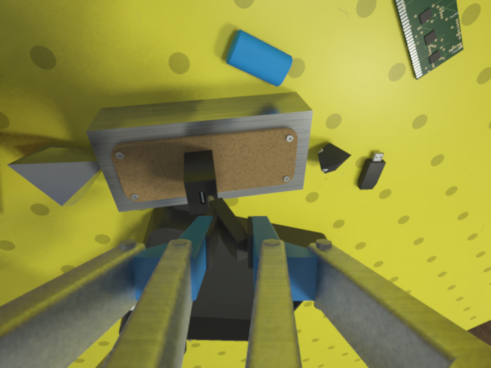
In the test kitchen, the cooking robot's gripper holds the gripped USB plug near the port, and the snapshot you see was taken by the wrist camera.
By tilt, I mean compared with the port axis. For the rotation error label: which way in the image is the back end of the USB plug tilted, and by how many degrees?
Right, 19°
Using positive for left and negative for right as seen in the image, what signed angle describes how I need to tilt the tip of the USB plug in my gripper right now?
-19°
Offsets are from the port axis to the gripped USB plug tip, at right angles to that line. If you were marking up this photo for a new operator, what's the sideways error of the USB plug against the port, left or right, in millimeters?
Right, 3.7 mm
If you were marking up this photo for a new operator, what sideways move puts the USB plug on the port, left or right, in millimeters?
Left, 3.7 mm
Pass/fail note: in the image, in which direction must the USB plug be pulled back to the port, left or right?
Left
